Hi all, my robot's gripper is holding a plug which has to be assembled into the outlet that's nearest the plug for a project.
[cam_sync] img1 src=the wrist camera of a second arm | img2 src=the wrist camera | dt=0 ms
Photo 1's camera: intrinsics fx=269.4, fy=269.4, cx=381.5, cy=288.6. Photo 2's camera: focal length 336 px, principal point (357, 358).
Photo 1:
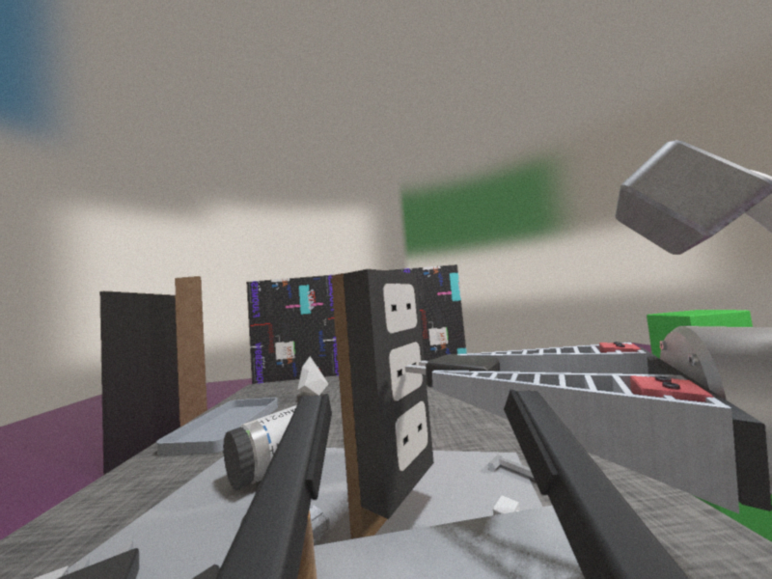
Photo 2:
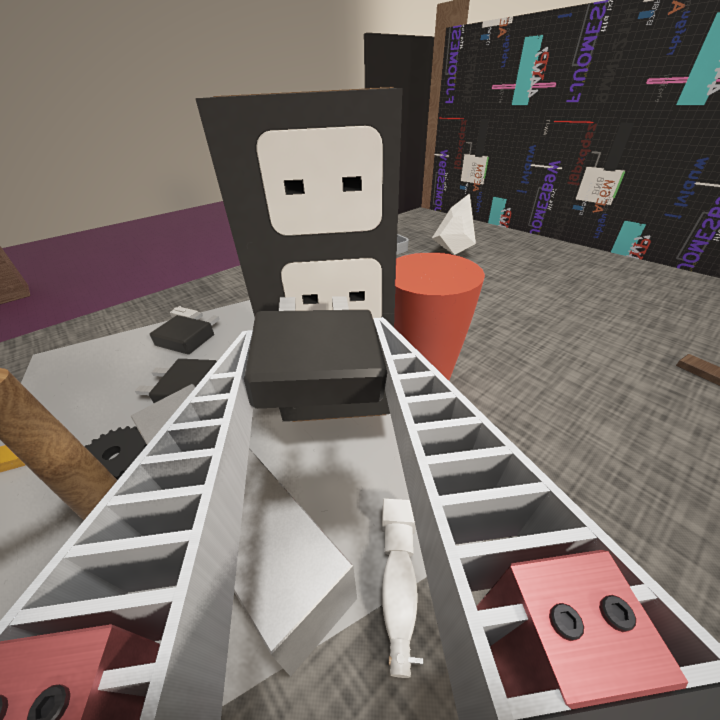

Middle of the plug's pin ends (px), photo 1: (413, 366)
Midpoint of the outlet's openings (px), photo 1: (407, 369)
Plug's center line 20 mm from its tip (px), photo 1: (440, 369)
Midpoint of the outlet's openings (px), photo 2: (333, 297)
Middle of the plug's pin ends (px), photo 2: (313, 300)
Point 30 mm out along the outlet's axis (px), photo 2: (334, 334)
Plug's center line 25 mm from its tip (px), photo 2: (315, 335)
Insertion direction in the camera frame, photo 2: [-0.06, -0.63, 0.78]
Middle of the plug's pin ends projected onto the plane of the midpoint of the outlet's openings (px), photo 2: (314, 289)
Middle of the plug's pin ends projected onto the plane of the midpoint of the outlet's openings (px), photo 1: (401, 365)
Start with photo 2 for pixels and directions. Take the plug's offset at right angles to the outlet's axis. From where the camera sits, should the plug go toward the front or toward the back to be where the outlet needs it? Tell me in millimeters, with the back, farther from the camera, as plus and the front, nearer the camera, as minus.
+3.9 mm
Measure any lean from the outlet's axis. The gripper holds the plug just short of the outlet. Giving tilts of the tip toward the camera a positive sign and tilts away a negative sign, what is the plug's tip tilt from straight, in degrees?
+3°
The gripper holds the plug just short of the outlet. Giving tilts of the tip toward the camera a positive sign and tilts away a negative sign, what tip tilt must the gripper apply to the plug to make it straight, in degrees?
-3°
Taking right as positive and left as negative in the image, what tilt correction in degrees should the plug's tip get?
4°
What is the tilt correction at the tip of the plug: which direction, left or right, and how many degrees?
Right, 4°
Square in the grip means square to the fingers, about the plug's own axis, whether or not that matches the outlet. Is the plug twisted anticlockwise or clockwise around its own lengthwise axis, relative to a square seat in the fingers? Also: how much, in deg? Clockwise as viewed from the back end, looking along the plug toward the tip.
Clockwise, 5°
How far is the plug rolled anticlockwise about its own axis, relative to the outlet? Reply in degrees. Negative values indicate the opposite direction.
-5
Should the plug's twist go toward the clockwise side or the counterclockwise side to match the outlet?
counterclockwise
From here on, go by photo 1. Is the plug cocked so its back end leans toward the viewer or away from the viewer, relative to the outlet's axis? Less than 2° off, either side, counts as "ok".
Away
